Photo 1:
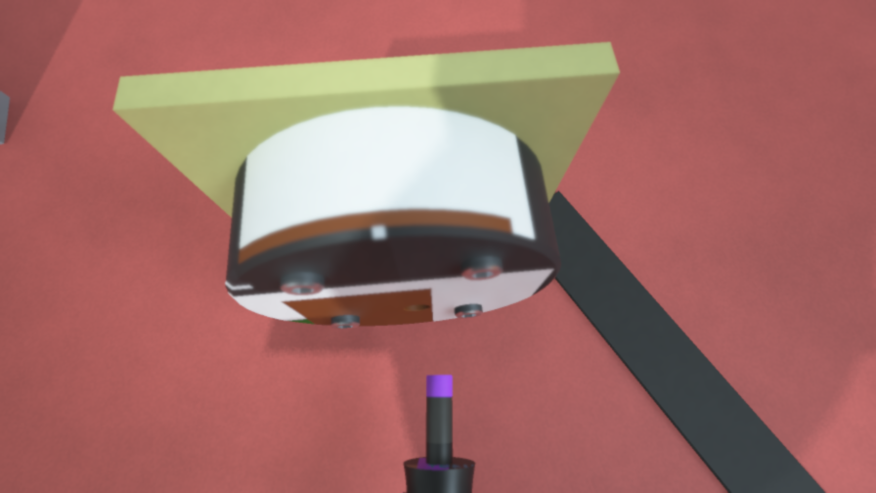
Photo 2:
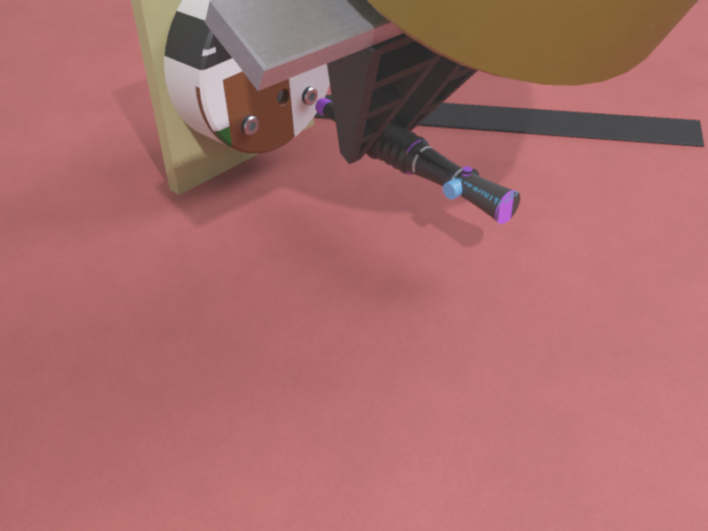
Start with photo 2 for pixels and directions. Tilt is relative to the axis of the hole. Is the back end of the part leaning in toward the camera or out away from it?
toward
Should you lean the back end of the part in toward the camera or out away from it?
away
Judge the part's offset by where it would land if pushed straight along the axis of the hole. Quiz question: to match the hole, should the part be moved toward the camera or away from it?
Toward it
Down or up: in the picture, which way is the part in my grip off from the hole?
up
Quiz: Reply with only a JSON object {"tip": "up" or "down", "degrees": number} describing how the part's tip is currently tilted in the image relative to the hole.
{"tip": "up", "degrees": 5}
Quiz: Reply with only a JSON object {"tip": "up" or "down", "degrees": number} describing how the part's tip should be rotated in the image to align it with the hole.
{"tip": "down", "degrees": 5}
